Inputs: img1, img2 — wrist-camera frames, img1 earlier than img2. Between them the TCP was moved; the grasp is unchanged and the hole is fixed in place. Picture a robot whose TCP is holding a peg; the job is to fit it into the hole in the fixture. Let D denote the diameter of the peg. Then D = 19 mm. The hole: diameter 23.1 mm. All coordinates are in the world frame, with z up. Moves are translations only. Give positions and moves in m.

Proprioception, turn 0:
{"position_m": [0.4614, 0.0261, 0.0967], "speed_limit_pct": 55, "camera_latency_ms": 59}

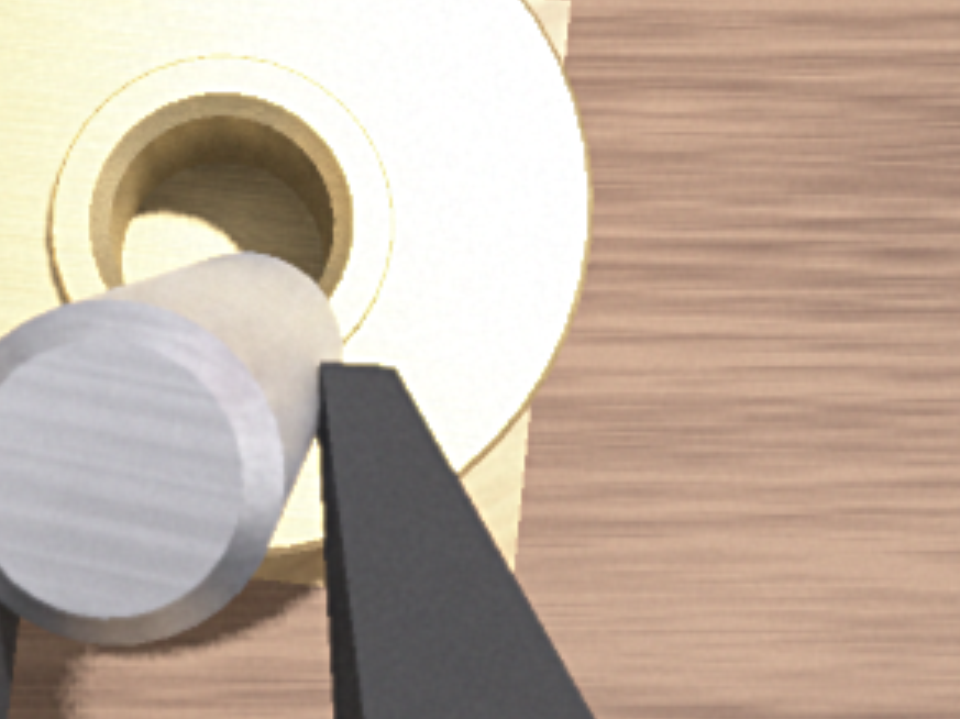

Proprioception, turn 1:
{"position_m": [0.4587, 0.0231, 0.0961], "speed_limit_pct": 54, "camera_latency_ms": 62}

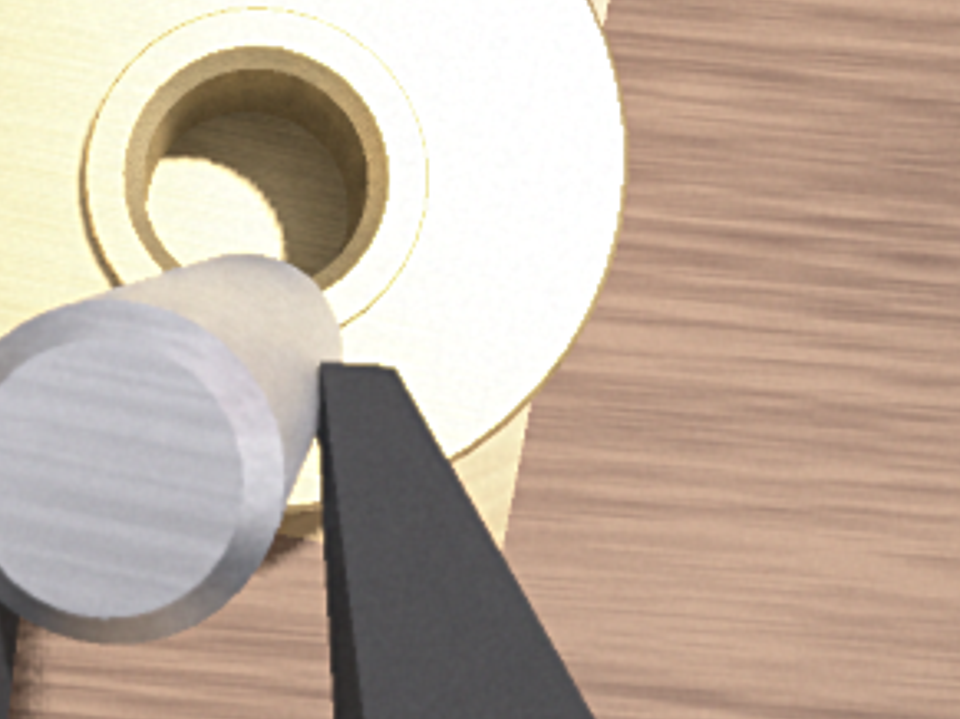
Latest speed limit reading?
54%
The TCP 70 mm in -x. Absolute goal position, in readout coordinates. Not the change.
[0.3887, 0.0231, 0.0961]
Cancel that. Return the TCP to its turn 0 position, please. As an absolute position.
[0.4614, 0.0261, 0.0967]
